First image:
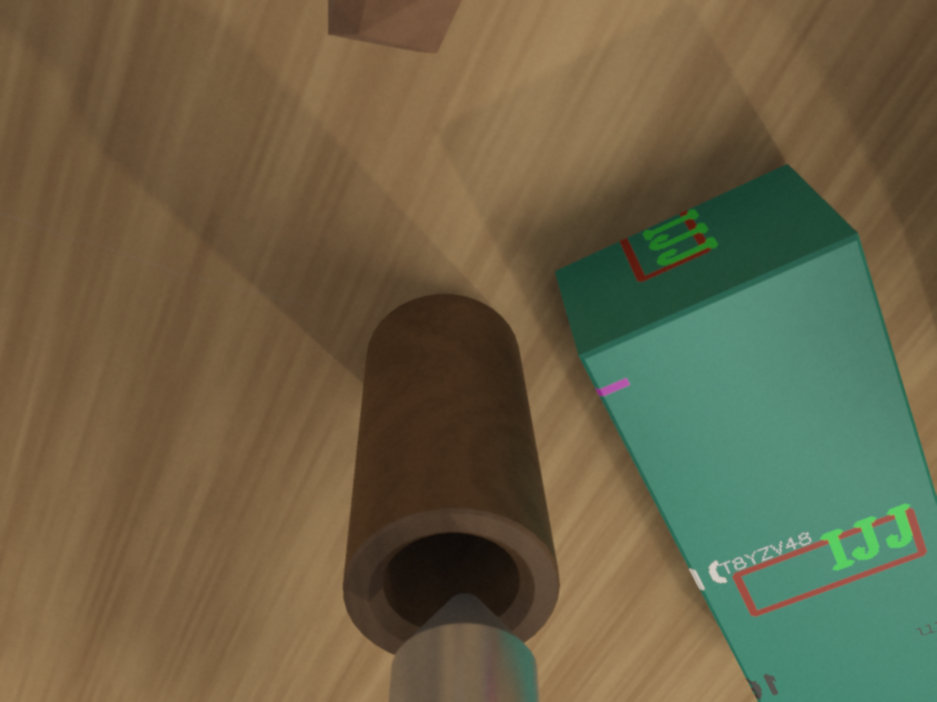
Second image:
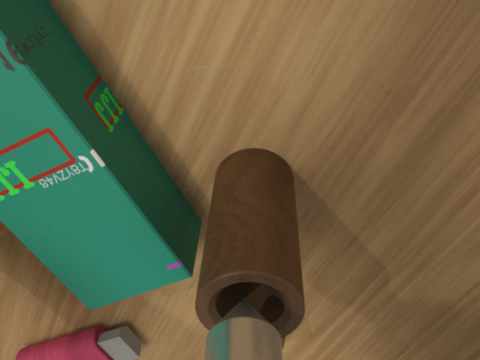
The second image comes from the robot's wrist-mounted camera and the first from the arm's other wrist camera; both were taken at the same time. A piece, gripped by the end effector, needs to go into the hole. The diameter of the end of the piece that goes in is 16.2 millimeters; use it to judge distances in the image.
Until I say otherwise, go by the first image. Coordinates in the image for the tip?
(464, 604)

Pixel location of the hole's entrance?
(451, 594)

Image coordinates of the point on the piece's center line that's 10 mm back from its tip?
(464, 675)

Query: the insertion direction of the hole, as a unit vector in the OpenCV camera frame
[-0.04, -0.51, 0.86]

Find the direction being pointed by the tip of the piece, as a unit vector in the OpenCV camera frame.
[0.00, -0.54, 0.84]

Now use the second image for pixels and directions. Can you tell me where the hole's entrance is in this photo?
(249, 311)

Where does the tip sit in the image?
(243, 307)

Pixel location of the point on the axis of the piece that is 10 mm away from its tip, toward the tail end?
(243, 343)

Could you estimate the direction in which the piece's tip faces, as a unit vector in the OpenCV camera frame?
[0.00, -0.54, 0.84]

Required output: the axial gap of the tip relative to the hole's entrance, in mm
0.3 mm

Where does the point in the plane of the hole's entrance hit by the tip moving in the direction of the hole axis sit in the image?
(243, 306)

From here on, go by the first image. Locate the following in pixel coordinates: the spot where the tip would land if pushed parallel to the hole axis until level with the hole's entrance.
(464, 602)

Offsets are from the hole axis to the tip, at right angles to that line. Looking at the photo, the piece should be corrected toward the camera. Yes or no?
Yes

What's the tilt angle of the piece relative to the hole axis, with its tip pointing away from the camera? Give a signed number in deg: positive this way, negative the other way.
-2

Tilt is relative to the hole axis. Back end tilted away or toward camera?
away

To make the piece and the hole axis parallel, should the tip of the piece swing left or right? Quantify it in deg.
left, 3 degrees
